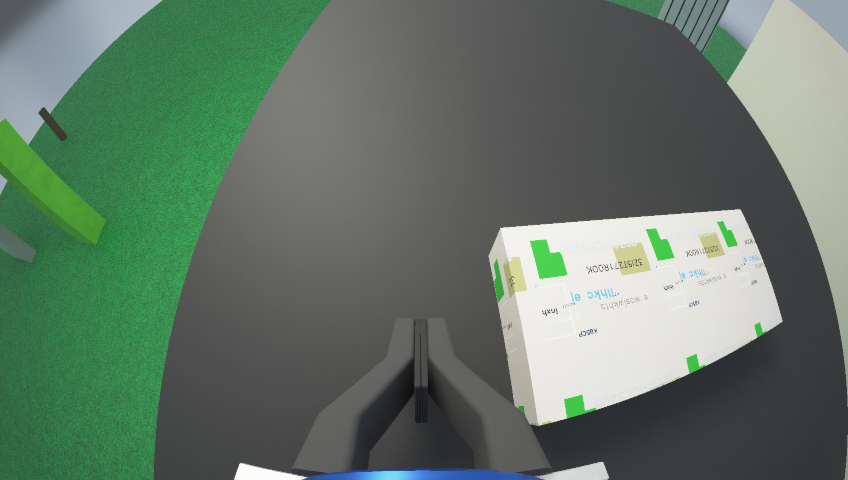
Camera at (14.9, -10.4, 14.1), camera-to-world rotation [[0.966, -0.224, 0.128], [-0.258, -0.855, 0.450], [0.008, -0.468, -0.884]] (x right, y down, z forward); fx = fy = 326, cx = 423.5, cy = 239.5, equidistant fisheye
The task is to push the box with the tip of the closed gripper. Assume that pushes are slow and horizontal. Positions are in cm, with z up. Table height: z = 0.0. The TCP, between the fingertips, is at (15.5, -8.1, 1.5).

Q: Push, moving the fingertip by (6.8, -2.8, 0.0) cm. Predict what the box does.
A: It slides, and turns counterclockwise by about 15° (seen from above).

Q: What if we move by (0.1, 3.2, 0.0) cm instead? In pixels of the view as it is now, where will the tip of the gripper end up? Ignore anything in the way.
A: (403, 264)
